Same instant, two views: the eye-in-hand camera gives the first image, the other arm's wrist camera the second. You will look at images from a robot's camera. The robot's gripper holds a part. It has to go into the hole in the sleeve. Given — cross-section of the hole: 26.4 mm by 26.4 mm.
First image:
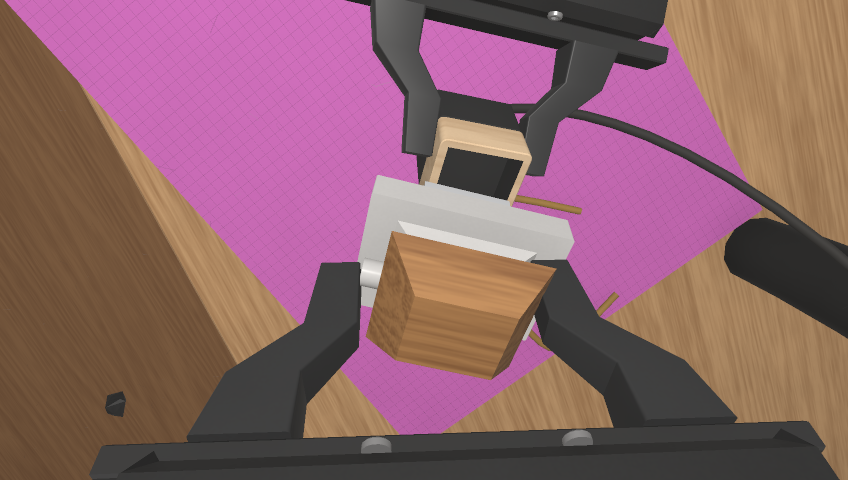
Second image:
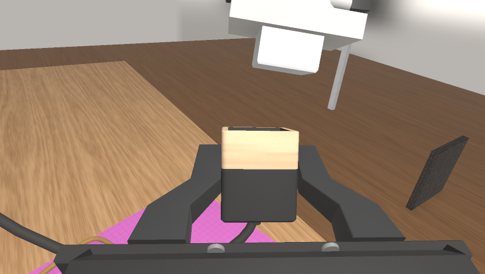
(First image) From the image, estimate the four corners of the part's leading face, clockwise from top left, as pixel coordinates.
[427, 181], [506, 200], [482, 263], [409, 246]
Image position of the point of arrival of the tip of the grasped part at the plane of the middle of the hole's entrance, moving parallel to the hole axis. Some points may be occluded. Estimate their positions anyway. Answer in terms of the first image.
[448, 175]
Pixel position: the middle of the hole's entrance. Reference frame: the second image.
[256, 128]
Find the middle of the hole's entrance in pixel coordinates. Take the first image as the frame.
[474, 186]
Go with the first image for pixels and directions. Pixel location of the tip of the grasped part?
[456, 224]
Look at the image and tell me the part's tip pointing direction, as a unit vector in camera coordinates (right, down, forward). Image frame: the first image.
[0.05, -0.56, 0.83]
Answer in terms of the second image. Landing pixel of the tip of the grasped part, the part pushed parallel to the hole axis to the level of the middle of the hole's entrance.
[280, 129]
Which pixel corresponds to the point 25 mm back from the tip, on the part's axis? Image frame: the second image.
[291, 11]
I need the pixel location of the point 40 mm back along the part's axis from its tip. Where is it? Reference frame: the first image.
[455, 314]
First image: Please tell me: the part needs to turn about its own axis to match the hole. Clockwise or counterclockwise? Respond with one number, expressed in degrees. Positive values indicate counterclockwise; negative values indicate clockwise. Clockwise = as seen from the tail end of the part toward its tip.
0.0
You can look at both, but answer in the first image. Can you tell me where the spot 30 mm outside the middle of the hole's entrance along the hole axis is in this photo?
[487, 242]
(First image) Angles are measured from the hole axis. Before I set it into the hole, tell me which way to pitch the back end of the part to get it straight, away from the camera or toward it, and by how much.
Away from the camera by 7.3°
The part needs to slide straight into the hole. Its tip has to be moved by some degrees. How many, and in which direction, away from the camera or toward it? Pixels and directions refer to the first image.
7.3 degrees, toward the camera.
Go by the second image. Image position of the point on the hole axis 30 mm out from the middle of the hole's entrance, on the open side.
[258, 62]
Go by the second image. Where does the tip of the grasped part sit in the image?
[281, 69]
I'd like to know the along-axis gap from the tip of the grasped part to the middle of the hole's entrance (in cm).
2.65 cm
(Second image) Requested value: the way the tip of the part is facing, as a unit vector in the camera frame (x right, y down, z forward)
[-0.15, 0.98, 0.15]
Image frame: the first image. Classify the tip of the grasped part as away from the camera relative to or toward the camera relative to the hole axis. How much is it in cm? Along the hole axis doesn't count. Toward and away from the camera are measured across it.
Toward, 0.65 cm
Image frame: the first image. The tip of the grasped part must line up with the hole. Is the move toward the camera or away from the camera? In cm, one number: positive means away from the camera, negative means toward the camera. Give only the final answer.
0.65
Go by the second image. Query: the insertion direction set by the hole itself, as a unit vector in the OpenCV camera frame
[-0.02, 1.00, 0.08]
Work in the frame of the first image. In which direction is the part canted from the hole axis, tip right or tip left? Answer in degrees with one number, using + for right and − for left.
4.9
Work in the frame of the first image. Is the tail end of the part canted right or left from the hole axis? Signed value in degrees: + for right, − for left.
-4.9
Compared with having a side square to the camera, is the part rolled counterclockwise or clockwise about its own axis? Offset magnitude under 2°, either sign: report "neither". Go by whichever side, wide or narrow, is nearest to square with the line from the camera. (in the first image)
Clockwise
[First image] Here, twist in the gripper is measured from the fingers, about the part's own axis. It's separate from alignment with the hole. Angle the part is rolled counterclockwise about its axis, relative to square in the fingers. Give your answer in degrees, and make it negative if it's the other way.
-11.7
